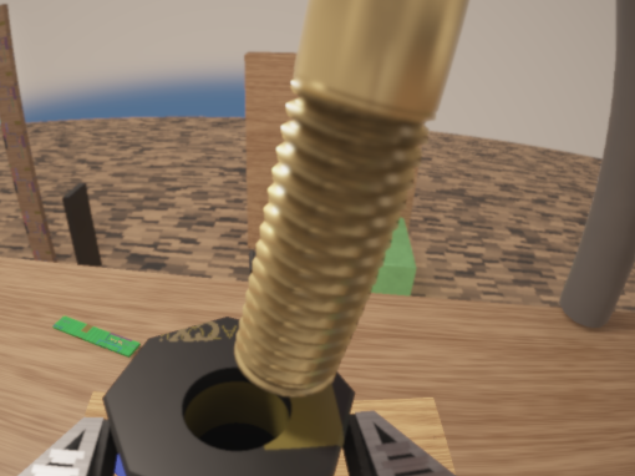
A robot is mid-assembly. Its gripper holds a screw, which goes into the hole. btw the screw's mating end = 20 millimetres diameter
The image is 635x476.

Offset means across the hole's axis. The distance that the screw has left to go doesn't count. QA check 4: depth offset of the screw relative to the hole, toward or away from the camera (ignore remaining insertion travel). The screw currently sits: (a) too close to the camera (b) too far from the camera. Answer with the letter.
b

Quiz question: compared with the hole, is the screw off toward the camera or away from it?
Away from it

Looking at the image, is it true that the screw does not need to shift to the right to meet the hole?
Yes

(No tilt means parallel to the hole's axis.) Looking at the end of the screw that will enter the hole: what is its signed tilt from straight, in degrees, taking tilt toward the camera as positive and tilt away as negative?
-2°

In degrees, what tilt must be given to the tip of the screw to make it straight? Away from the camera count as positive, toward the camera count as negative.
-2°

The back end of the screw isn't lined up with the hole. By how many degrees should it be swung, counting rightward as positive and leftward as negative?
-9°

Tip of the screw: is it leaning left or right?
Left.

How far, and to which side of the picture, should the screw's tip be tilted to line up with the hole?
9° to the right
